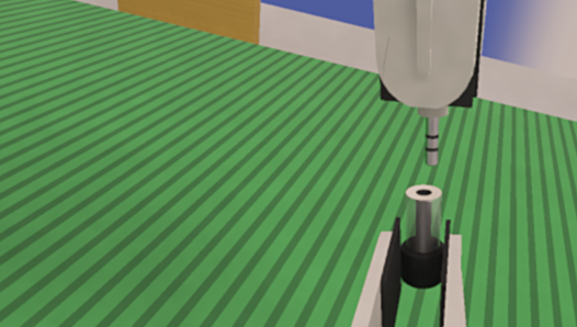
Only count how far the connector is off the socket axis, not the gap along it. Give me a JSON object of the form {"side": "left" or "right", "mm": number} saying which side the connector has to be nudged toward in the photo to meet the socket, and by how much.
{"side": "left", "mm": 1.8}
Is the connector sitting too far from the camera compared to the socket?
Yes
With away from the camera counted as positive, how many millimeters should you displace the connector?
-13.8 mm
